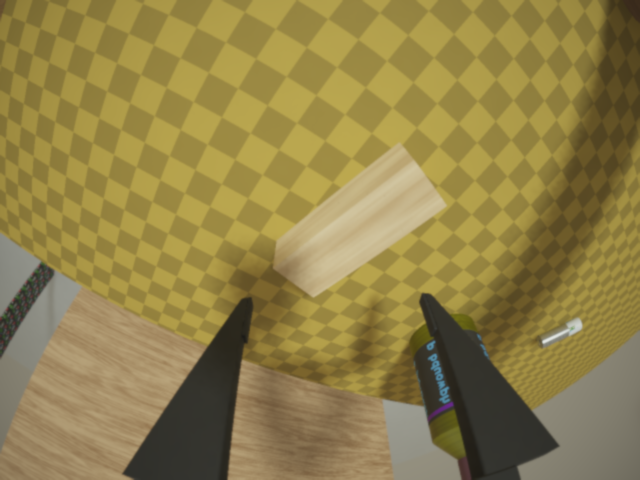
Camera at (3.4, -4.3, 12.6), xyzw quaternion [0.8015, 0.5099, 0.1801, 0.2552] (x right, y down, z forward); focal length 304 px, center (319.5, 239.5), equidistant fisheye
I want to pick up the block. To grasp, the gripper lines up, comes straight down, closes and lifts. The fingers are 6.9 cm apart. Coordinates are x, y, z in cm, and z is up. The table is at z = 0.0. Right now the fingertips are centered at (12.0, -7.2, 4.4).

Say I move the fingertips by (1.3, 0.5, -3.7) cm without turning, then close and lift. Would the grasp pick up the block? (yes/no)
no

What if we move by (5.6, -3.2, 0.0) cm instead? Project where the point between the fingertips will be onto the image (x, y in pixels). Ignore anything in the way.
(321, 376)

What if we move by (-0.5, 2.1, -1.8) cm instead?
(375, 246)
